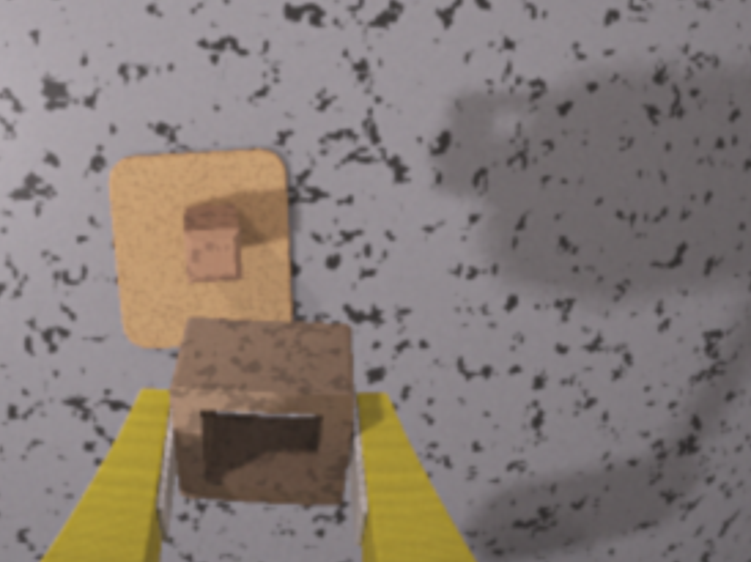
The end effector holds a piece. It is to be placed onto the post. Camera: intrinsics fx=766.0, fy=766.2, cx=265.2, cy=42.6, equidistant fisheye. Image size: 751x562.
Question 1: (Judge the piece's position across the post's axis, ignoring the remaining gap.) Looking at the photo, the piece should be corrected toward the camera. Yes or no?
No
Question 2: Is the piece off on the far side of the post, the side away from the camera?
No
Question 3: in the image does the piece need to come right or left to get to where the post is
left
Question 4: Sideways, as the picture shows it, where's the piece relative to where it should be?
Too far right
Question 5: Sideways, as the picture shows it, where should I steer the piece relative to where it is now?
Further left
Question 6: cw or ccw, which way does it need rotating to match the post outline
ccw
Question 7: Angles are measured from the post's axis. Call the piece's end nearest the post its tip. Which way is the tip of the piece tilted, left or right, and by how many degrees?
Right, 10 degrees
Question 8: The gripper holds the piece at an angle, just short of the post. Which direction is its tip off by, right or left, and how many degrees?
Right, 10 degrees
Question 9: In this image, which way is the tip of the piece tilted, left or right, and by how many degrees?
Right, 10 degrees
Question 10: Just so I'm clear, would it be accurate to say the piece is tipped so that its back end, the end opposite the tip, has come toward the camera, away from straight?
No
